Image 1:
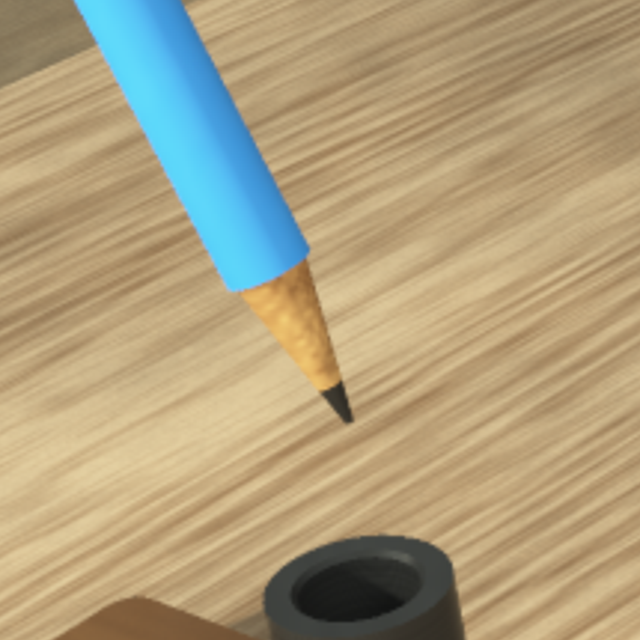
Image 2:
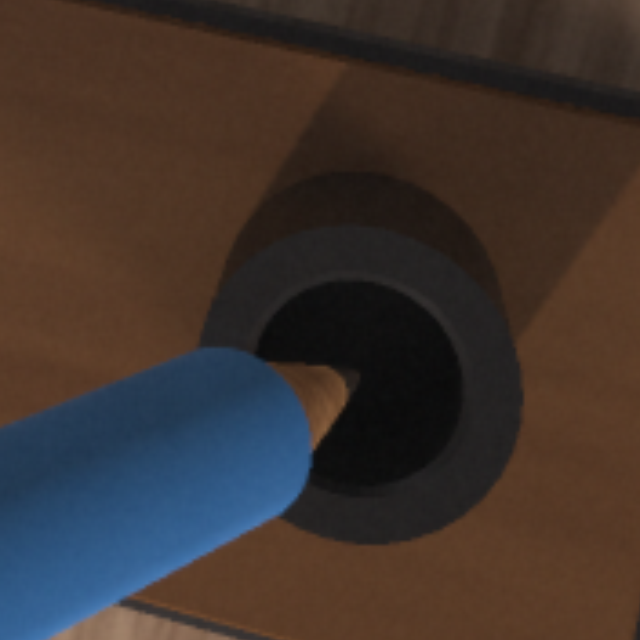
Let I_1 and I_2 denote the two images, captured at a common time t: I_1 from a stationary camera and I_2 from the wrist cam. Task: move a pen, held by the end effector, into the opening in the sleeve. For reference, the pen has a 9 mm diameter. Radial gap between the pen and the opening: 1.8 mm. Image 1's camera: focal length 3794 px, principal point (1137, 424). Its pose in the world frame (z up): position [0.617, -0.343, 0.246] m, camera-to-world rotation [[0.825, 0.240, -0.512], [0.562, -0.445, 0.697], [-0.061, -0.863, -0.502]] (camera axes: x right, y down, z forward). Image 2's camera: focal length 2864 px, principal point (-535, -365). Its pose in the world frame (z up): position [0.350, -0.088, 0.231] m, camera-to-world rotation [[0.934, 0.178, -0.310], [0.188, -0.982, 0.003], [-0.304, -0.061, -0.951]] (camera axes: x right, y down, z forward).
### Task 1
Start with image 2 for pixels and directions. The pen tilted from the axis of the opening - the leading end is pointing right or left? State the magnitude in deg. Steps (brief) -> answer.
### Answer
Leading end at (352, 376)
30 mm back along its center line: (128, 481)
If it were straight, that would be at (346, 495)
The difference has a component of 220.5 px left
At about 21.74 px/mm, that's 220.5 / 21.74 = 10.1 mm
Its back end leans asin(10.1 / 30) = 20° that way, so its leading end points right
Answer: right, 20°
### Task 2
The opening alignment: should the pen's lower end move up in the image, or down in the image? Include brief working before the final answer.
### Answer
Leading end at (352, 376), opening at (356, 384)
Gap along the axis ≈ 17.4 mm
Pushed straight in, it lands at (355, 325)
Its miss has a component of 58.9 px up in the image
Scale that way ≈ 16.3 px/mm
Offset = 58.9 / 16.3 = 3.6 mm
Answer: down
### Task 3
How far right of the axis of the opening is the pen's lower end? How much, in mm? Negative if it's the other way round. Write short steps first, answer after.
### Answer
Leading end at (352, 376), opening at (356, 384)
Gap along the axis ≈ 17.4 mm
Pushed straight in, it lands at (355, 325)
Its miss has a component of 0.2 px left
Scale that way ≈ 16.76 px/mm
Offset = 0.2 / 16.76 = 0.0 mm
Answer: 0.0
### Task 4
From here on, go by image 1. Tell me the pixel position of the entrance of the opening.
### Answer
(358, 585)
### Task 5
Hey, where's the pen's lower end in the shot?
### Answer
(349, 422)
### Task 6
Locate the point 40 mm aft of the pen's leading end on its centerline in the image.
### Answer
(165, 71)
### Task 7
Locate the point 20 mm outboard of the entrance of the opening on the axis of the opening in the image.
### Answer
(325, 417)
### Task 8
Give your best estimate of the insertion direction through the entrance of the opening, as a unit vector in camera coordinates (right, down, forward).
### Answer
[0.06, 0.86, 0.50]
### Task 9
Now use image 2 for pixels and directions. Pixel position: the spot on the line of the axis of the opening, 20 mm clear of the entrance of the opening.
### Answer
(353, 451)
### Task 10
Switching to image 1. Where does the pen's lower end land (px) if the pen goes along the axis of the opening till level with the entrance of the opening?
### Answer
(377, 567)
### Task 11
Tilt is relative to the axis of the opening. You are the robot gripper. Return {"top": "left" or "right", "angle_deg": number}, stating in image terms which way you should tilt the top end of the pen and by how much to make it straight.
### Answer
{"top": "right", "angle_deg": 16}
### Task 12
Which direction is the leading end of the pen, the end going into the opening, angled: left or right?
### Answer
right
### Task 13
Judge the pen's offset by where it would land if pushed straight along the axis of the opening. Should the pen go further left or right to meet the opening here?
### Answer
left
